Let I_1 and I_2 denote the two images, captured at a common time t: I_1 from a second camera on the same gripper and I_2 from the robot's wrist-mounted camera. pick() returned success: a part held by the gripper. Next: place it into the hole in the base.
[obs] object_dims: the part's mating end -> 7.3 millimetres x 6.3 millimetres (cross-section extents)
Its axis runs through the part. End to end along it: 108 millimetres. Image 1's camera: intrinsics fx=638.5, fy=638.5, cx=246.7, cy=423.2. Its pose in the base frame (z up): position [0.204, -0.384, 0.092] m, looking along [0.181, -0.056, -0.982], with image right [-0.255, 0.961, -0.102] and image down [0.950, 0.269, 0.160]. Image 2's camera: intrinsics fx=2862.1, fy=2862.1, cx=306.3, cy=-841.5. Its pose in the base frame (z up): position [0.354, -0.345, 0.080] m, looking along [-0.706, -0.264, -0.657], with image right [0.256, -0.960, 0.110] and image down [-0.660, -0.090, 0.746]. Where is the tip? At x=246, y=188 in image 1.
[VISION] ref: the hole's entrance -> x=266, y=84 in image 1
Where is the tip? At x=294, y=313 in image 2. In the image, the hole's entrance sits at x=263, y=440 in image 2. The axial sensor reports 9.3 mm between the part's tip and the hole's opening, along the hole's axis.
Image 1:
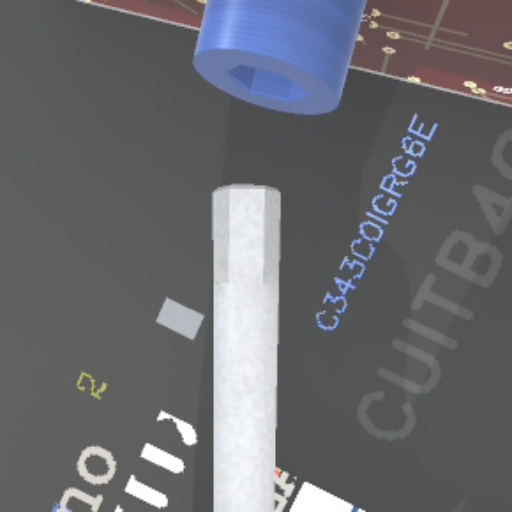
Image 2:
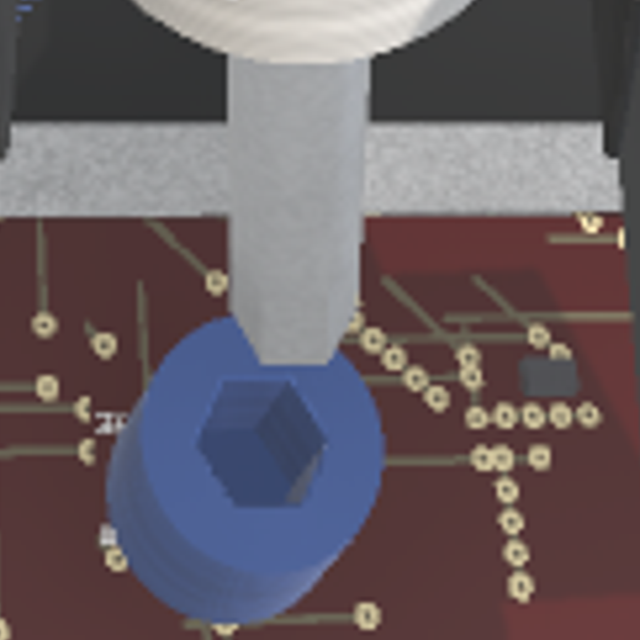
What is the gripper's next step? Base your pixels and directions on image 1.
Tilt the part's back end 14° left and 2° closer to the camera, pivoting on its tip. Turn it 7° counterclockwise, as seen from its back end. Shift the part 1 mm left and 4 mm closer to the camera. Then push it straight in.
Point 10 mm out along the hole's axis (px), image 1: x=240, y=187
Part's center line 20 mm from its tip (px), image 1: x=245, y=371
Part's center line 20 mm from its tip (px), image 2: x=297, y=150
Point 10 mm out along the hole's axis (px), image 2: x=306, y=379
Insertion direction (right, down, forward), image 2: [-0.26, 0.66, 0.71]
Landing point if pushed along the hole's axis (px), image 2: x=255, y=371
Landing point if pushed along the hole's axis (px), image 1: x=269, y=98
